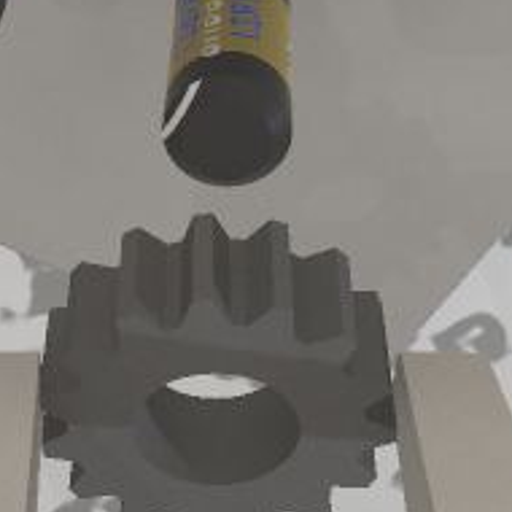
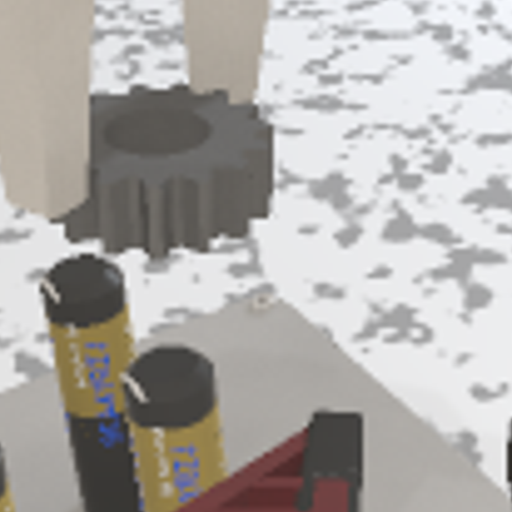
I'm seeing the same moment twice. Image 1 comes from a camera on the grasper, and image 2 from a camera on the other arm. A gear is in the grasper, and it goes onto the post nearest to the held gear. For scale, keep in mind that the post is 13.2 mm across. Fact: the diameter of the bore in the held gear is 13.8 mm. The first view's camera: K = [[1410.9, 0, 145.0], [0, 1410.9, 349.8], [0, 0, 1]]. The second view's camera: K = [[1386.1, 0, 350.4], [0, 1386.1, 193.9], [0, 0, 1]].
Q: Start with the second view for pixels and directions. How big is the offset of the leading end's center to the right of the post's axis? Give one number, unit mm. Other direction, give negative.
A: 2.4
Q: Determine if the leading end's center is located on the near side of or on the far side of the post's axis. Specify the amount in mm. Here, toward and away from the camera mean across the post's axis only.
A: Near side, 2.3 mm
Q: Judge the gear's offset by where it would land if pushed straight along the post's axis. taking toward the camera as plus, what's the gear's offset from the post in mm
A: +2.3 mm
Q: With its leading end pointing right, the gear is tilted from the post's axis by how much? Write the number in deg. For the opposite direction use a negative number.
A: -4.6
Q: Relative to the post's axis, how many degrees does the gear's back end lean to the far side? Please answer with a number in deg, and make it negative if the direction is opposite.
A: -1.5
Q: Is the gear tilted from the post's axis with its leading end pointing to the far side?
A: Yes
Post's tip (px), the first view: (226, 143)
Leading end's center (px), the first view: (216, 344)
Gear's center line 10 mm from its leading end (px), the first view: (216, 430)
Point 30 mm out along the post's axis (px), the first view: (217, 335)
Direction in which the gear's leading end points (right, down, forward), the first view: [0.03, -0.71, 0.70]
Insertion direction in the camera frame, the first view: [0.07, -0.65, 0.76]
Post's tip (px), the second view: (166, 363)
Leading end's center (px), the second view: (160, 200)
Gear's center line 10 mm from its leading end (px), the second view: (157, 132)
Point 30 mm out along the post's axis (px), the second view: (138, 176)
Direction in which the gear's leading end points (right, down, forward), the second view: [-0.03, 0.87, 0.49]
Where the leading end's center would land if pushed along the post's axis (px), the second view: (184, 369)
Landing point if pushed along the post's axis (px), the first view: (224, 170)
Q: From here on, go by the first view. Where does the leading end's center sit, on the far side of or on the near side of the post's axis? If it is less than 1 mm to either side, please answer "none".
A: Far side
